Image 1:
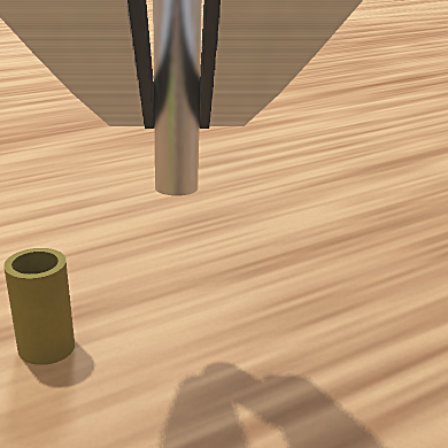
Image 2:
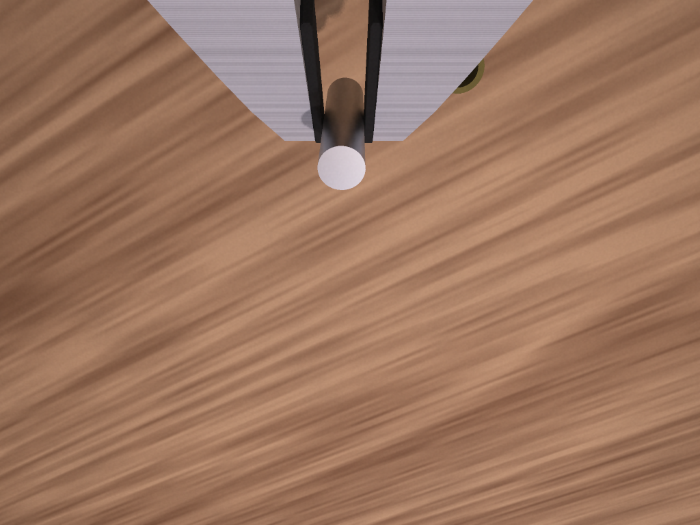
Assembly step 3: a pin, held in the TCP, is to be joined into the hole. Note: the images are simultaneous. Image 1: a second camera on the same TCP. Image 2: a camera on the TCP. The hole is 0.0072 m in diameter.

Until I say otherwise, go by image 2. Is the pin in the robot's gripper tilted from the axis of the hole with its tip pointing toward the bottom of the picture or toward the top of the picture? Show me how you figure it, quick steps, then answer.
Tip at (345, 95)
20 mm back along its center line: (342, 139)
If it were straight, that would be at (343, 132)
The difference has a component of 7.5 px toward the bottom of the picture
At about 6.52 px/mm, that's 7.5 / 6.52 = 1.2 mm
Its rear end leans asin(1.2 / 20) = 3° that way, so its tip points toward the top of the picture
=> Up

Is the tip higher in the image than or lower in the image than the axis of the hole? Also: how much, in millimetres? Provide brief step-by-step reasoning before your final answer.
Tip at (345, 95), hole at (459, 68)
Gap along the axis ≈ 11.8 mm
Pushed straight in, it lands at (345, 79)
Its miss has a component of 10.9 px toward the bottom of the picture
Scale that way ≈ 5.25 px/mm
Offset = 10.9 / 5.25 = 2.1 mm
=> Lower, 2.1 mm

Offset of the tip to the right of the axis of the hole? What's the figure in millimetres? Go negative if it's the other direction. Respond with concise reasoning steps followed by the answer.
Tip at (345, 95), hole at (459, 68)
Gap along the axis ≈ 11.8 mm
Pushed straight in, it lands at (345, 79)
Its miss has a component of 113.4 px to the left
Scale that way ≈ 5.09 px/mm
Offset = 113.4 / 5.09 = 22.3 mm
=> -22.3
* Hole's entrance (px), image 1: (35, 262)
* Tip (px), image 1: (176, 188)
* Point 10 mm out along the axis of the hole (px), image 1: (27, 204)
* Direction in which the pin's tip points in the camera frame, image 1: [-0.01, 0.89, 0.45]
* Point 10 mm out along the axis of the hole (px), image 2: (469, 81)
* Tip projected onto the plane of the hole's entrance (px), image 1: (176, 256)

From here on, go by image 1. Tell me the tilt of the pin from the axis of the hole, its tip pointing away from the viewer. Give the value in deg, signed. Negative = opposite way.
-3

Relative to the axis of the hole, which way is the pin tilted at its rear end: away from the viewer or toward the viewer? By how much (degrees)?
Away, 3°
